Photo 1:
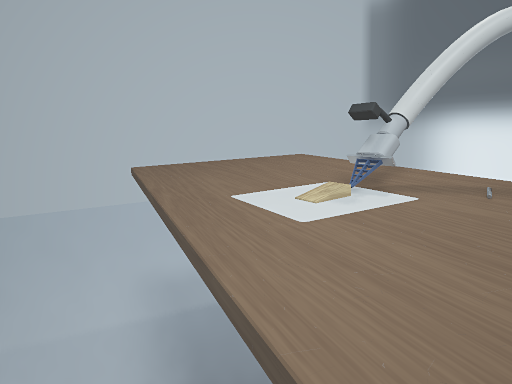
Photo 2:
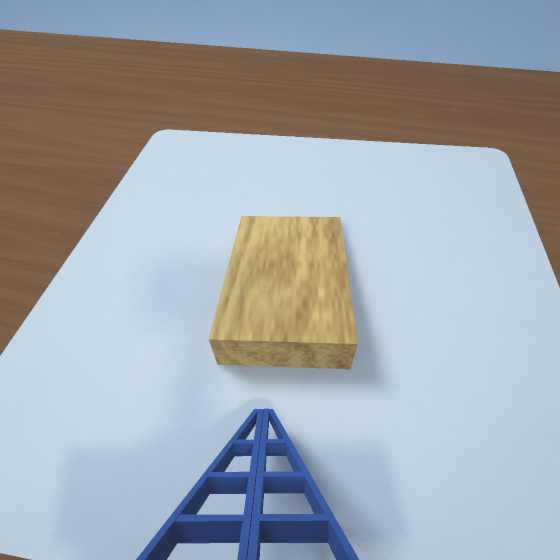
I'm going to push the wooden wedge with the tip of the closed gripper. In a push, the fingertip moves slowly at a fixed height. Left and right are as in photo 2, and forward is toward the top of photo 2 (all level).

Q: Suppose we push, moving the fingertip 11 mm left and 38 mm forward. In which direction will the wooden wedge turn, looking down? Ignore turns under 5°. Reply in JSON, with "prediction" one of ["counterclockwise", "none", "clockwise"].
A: {"prediction": "clockwise"}
